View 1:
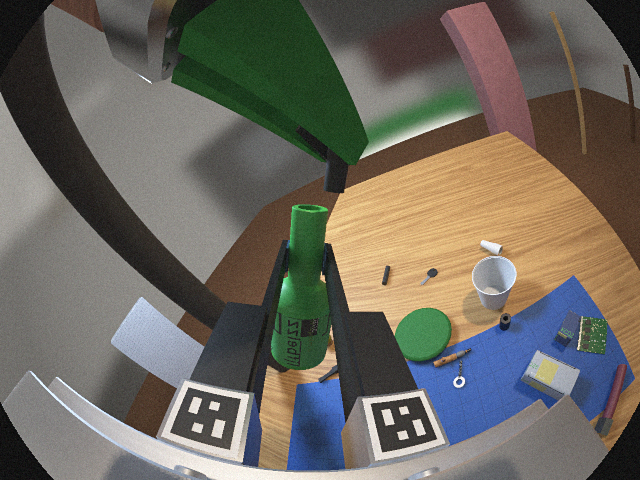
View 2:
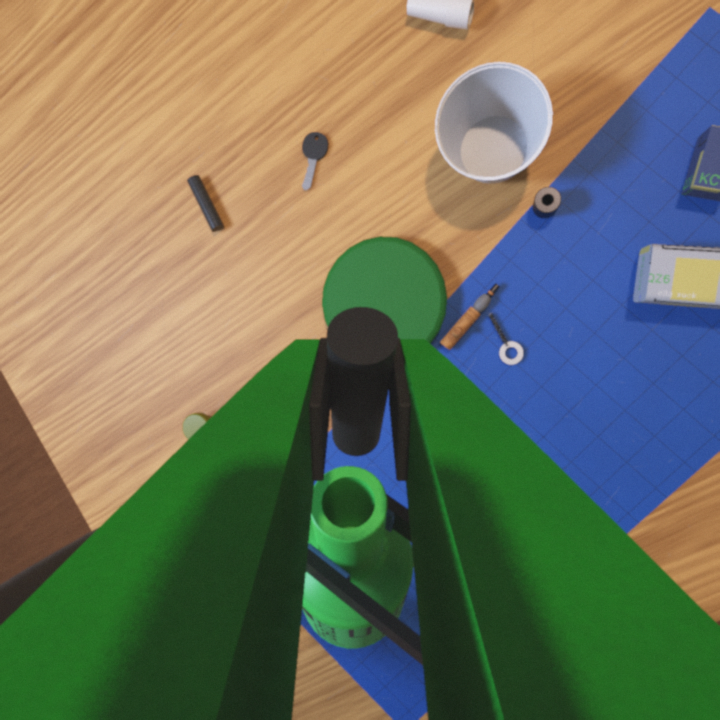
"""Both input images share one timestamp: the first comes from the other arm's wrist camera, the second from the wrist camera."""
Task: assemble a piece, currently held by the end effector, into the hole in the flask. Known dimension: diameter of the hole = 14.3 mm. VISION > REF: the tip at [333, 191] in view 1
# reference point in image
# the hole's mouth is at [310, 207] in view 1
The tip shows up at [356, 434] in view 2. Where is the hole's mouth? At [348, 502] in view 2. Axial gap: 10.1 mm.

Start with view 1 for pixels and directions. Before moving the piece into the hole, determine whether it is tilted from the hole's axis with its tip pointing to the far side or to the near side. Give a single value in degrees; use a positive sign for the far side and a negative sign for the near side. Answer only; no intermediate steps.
+1
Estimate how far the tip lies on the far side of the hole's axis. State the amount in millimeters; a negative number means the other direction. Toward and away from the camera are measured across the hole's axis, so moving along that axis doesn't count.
+8.3
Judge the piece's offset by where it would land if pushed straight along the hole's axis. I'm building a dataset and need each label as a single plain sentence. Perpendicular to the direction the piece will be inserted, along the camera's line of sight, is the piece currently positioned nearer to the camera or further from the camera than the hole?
It is positioned further from the camera.
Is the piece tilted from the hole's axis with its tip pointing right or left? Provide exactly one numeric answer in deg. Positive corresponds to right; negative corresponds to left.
-1
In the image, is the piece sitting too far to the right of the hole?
Yes
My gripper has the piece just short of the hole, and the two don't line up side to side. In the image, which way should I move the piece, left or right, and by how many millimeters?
Left, 12.7 mm
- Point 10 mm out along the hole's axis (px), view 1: [311, 190]
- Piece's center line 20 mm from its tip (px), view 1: [338, 158]
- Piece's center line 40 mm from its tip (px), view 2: [361, 348]
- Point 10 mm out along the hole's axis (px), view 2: [347, 488]
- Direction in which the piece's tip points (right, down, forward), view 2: [-0.03, 0.55, 0.83]
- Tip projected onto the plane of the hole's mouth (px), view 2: [356, 450]
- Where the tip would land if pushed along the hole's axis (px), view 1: [331, 207]
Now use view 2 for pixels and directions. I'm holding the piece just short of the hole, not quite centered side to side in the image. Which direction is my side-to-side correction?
Leftward.
